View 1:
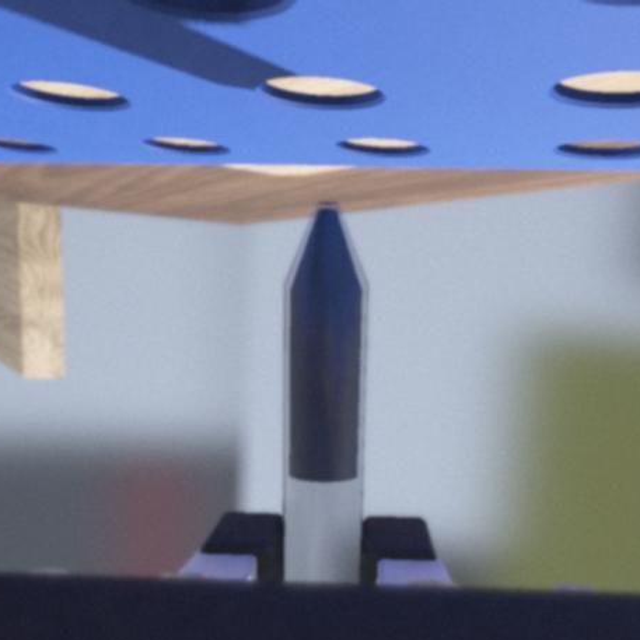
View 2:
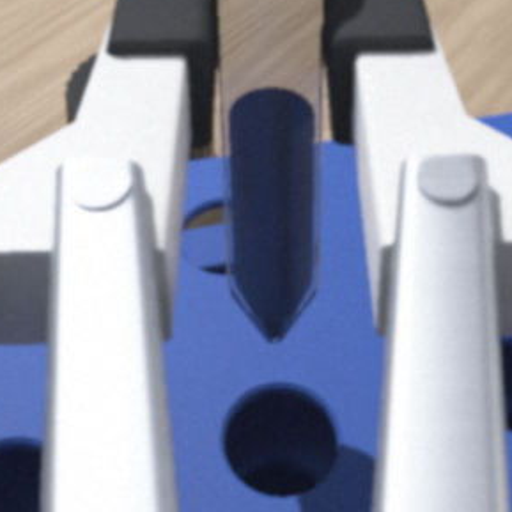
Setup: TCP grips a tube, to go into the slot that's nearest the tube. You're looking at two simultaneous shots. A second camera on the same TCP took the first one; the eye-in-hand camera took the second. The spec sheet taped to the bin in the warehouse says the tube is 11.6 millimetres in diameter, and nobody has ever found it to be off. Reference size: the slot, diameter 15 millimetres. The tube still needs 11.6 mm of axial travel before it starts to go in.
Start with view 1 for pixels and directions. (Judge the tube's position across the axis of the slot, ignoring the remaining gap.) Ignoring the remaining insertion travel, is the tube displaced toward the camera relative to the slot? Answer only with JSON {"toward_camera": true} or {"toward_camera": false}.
{"toward_camera": false}
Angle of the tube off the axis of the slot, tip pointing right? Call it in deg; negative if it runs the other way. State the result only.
-2.5
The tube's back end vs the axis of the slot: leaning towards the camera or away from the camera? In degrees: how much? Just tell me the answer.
towards, 0.4°
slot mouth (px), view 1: [320, 95]
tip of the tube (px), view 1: [327, 203]
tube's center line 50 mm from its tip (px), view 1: [321, 562]
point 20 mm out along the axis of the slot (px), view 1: [311, 266]
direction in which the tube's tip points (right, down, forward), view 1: [0.01, -0.97, -0.24]
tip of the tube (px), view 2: [274, 334]
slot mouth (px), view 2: [281, 437]
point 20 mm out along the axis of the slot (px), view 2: [287, 333]
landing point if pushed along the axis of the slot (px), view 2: [271, 392]
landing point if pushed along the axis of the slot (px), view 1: [332, 108]
